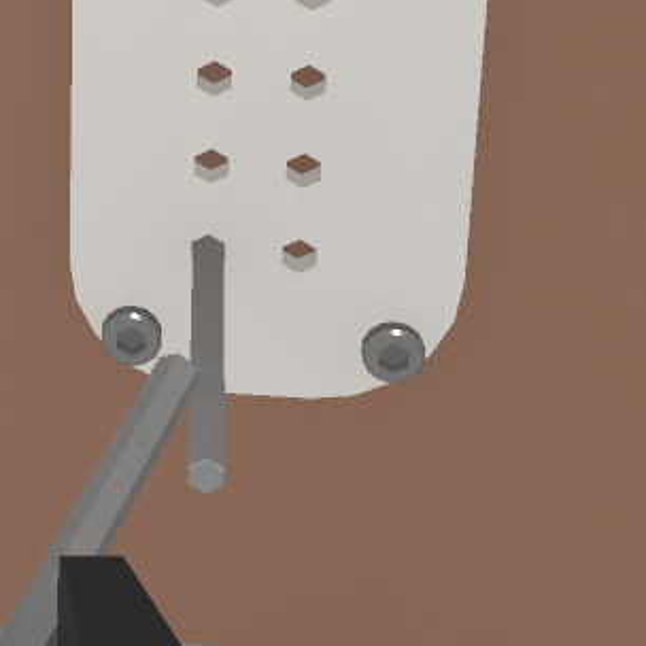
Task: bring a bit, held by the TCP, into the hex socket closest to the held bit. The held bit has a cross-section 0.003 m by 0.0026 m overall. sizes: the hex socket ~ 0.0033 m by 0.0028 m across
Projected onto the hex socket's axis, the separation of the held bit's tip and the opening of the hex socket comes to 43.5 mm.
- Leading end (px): (179, 369)
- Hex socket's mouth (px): (214, 78)
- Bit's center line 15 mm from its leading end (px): (94, 521)
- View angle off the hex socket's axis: 24°
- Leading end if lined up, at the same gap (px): (213, 358)
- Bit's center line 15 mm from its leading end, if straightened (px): (175, 508)
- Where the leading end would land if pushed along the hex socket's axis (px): (187, 89)

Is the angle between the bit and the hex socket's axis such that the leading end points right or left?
Right

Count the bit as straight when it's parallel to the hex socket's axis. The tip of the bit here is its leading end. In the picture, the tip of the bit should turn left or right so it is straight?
left

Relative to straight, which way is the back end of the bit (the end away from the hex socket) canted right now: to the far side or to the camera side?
Far side

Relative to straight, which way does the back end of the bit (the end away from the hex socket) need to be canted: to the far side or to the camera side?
Camera side

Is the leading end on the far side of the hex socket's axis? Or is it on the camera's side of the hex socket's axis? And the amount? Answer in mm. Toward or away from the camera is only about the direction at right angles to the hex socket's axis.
1.0 mm to the far side
